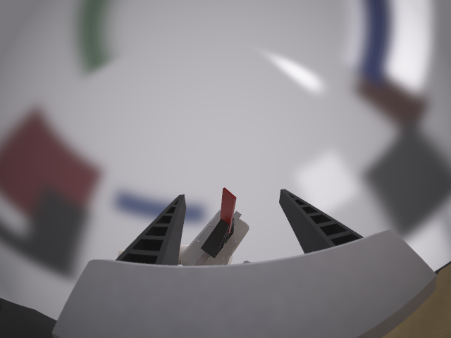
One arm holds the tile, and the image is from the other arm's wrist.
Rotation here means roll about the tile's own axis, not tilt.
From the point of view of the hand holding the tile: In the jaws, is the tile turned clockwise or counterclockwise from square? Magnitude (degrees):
Counterclockwise, 15°
